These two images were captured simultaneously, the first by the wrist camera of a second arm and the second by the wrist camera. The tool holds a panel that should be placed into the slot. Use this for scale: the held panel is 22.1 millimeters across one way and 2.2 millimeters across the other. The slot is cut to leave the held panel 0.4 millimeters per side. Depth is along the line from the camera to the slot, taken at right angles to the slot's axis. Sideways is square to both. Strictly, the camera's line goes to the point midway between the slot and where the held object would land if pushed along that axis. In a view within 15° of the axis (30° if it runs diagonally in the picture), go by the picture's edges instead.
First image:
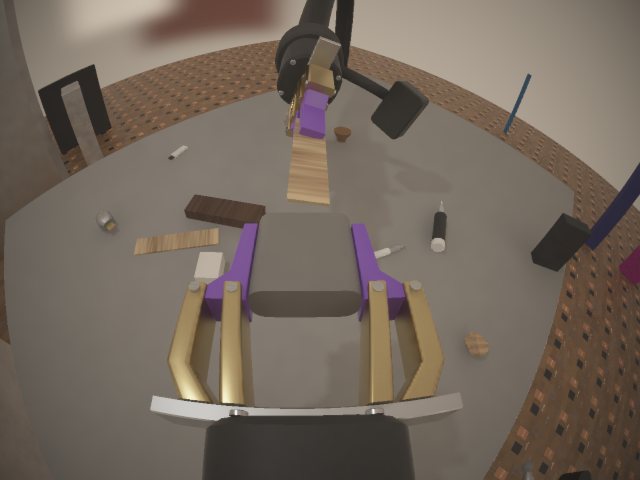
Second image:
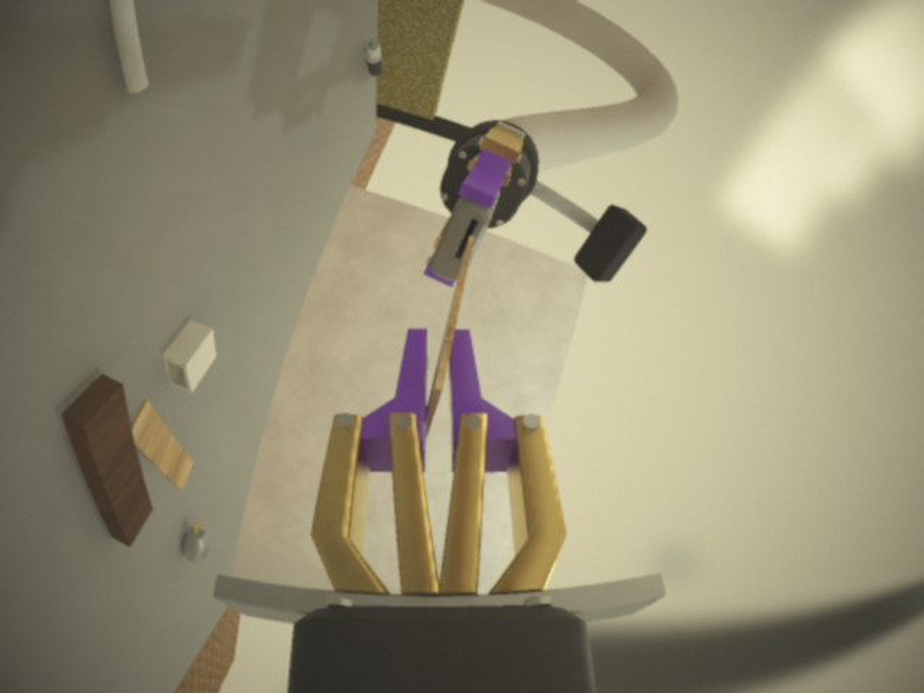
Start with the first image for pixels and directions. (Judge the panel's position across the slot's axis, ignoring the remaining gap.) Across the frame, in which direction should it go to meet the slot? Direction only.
right
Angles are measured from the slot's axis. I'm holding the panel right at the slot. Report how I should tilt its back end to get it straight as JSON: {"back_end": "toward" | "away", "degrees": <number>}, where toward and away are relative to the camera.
{"back_end": "away", "degrees": 4}
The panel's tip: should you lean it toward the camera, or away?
toward
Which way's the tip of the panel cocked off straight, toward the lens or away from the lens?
Away
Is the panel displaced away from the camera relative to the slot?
No
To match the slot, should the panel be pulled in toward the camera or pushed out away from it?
Pushed out
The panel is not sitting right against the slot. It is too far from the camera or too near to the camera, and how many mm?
Too near to the camera, by 3.6 mm.
